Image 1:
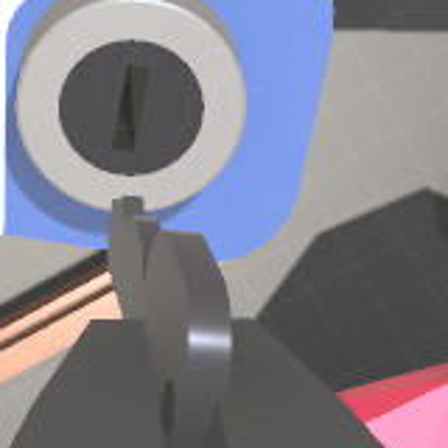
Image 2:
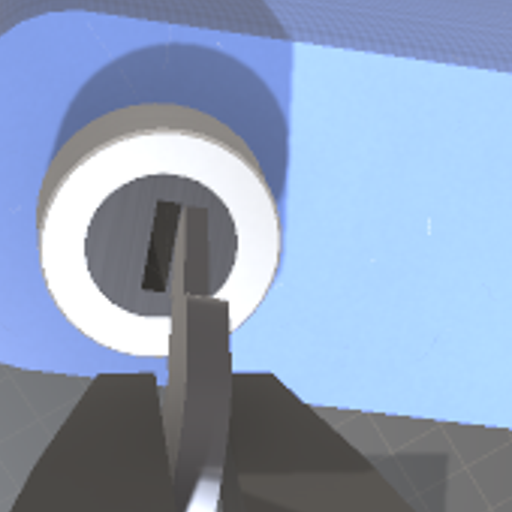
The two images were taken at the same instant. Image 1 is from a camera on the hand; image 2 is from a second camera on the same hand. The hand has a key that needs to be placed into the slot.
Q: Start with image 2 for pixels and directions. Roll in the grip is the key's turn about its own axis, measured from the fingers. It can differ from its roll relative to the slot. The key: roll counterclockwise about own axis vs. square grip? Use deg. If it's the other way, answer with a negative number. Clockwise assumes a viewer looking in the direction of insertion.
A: -8
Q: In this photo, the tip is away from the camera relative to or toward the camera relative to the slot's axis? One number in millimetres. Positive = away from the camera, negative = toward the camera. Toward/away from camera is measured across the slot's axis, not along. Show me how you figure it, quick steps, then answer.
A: Image 2: tip at (188, 236), slot at (161, 246)
Image 1: tip at (120, 212), slot at (131, 108)
Let g be the gap along the axis, d the offset away from image 2's camera, and s the offset to the right in image 2
s ≈ 2.6 mm
In image 2 it looks -0.3 mm out along the axis: 0.4 g + 0.92 d - 0.02 s = -0.3
In image 1 it looks 9.8 mm out along the axis: 0.37 g - 0.91 d + 0.18 s = 9.8
Solving: g = 11.9 mm, d = -5.4 mm
Answer: -5.4
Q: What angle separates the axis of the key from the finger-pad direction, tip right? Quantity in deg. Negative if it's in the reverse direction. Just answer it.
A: +5
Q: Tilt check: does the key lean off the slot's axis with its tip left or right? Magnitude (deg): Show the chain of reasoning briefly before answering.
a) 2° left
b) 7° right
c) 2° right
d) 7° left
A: Tip at (188, 236)
30 mm back along its center line: (187, 431)
If it were straight, that would be at (236, 401)
The difference has a component of 54.6 px left
At about 14.09 px/mm, that's 54.6 / 14.09 = 3.9 mm
Its tail end leans asin(3.9 / 30) = 7° that way, so its tip points right
Answer: b
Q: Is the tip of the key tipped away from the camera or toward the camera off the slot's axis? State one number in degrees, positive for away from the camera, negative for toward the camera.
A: -3
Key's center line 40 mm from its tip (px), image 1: (194, 422)
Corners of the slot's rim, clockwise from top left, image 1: (127, 64), (150, 68), (135, 152), (111, 148)
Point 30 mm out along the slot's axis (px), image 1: (138, 244)
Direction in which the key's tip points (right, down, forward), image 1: [-0.12, -0.18, 0.98]
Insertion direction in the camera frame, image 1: [-0.01, -0.25, 0.97]
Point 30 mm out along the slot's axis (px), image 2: (198, 397)
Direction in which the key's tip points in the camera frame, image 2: [0.04, -0.29, 0.96]
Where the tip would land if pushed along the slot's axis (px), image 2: (174, 188)
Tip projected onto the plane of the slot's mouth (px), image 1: (119, 161)
